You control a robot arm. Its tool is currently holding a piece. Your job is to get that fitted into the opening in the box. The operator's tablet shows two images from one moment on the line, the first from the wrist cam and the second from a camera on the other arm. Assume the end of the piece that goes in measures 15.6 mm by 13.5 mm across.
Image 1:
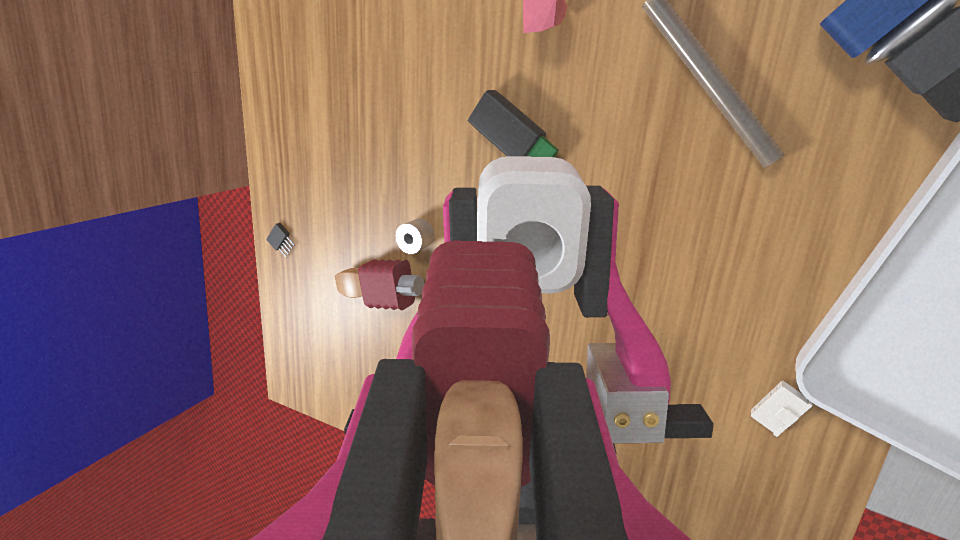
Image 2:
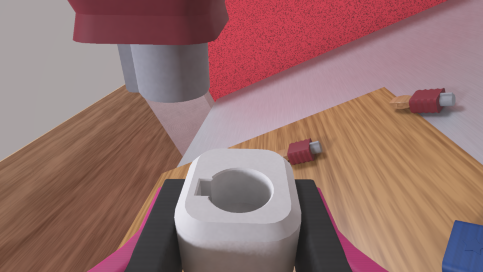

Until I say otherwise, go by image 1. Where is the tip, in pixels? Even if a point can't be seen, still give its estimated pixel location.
[482, 289]
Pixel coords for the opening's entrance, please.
[532, 250]
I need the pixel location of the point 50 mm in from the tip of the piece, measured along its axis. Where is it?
[478, 459]
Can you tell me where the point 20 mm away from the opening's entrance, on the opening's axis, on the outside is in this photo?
[539, 284]
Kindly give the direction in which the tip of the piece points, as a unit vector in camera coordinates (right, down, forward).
[0.00, -0.40, 0.92]
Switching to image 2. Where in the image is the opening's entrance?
[239, 187]
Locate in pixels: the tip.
[175, 90]
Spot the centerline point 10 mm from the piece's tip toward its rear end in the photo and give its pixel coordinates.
[169, 36]
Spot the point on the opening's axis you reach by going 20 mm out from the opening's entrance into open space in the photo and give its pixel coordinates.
[239, 110]
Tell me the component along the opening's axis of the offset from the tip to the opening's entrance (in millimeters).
24 mm
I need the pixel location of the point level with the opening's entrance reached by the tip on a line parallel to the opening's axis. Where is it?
[186, 185]
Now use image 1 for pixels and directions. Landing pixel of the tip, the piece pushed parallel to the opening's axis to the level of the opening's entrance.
[483, 248]
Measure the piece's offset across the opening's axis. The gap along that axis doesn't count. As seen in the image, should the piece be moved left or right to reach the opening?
Right
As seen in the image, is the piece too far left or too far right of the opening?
Too far left
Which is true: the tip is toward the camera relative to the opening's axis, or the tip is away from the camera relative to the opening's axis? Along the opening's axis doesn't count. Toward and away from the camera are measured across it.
Toward
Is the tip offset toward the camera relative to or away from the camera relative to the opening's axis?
Toward
